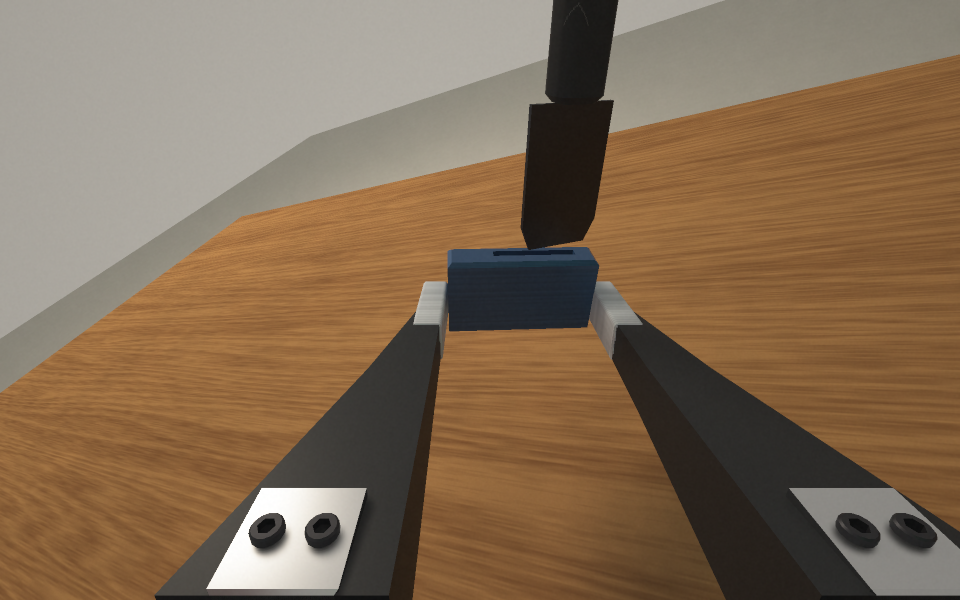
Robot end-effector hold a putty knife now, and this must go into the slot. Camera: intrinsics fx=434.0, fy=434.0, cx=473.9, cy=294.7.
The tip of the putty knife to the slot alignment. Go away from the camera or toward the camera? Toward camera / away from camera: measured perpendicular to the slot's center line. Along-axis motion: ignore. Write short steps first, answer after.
Tip at (555, 244), slot at (533, 252)
Gap along the axis ≈ 6.6 mm
Pushed straight in, it lands at (553, 261)
Its miss has a component of 7.0 px toward the camera
Scale that way ≈ 1.34 px/mm
Offset = 7.0 / 1.34 = 5.2 mm
Answer: Away
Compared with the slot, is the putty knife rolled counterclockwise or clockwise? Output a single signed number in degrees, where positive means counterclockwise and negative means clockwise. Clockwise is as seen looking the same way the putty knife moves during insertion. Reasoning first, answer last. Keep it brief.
Across its tip, its midline runs from (528, 249) to (581, 240)
Matched to the slot, that would run from (525, 245) to (586, 244)
So it's rolled about 19° counterclockwise
Answer: 19
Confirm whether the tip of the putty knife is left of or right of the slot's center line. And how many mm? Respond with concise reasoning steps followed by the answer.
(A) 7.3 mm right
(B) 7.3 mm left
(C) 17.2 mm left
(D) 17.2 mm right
Tip at (555, 244), slot at (533, 252)
Gap along the axis ≈ 6.6 mm
Pushed straight in, it lands at (553, 261)
Its miss has a component of 20.7 px right
Scale that way ≈ 2.85 px/mm
Offset = 20.7 / 2.85 = 7.3 mm
Answer: A
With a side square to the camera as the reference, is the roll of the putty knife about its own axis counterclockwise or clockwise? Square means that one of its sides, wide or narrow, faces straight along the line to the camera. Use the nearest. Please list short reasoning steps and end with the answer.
Across its tip, its midline runs from (528, 249) to (581, 240)
Square to the camera, that would run from (525, 241) to (587, 247)
So it's rolled about 34° counterclockwise
Answer: Counterclockwise
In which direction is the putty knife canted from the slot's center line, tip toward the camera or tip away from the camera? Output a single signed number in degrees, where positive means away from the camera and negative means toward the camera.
-2
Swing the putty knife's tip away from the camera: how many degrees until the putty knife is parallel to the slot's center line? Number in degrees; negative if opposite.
2
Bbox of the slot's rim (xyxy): [492, 249, 575, 255]
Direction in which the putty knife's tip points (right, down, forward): [-0.01, 0.85, 0.53]
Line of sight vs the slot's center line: 62°
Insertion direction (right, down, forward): [-0.01, 0.83, 0.55]
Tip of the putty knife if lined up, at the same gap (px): (535, 236)
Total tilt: 2°
